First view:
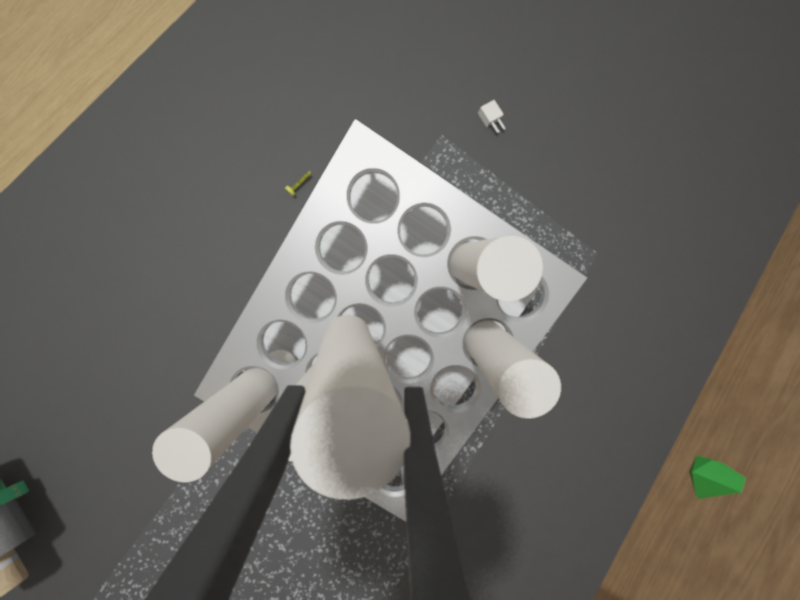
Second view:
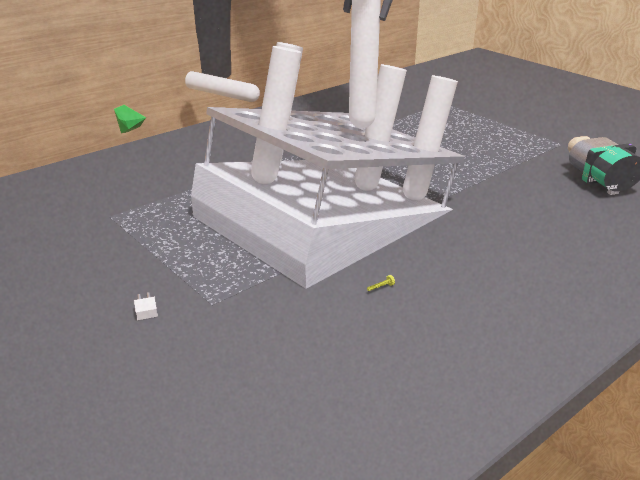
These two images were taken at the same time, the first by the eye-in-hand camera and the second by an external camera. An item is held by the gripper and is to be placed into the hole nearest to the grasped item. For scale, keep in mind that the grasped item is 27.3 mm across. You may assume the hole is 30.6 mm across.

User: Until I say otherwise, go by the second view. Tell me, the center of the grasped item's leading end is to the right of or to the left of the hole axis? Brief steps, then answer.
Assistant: Leading end at (361,127), hole at (353,136)
Gap along the axis ≈ 11.1 mm
Pushed straight in, it lands at (359,138)
Its miss has a component of 6.3 px right
Scale that way ≈ 0.97 px/mm
Offset = 6.3 / 0.97 = 6.5 mm
Final answer: right

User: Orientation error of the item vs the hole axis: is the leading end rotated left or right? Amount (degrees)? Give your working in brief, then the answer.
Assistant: Leading end at (361,127)
50 mm back along its center line: (363,77)
If it were straight, that would be at (373,78)
The difference has a component of 9.5 px left
At about 1.01 px/mm, that's 9.5 / 1.01 = 9.4 mm
Its tail end leans asin(9.4 / 50) = 11° that way, so its leading end points right
Final answer: 11° right

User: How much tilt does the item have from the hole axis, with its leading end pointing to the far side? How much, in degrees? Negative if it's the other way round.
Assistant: 2
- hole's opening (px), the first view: (360,328)
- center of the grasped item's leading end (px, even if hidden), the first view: (347,333)
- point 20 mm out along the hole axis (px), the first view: (355,336)
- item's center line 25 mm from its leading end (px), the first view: (347,341)
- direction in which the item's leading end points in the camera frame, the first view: [-0.17, -0.09, 0.98]
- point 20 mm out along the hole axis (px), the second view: (357,117)
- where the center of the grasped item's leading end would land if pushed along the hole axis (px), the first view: (350,329)

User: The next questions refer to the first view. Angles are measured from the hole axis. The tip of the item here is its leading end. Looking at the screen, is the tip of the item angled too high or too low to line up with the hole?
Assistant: Too low

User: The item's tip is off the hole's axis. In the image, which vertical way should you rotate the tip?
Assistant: Up
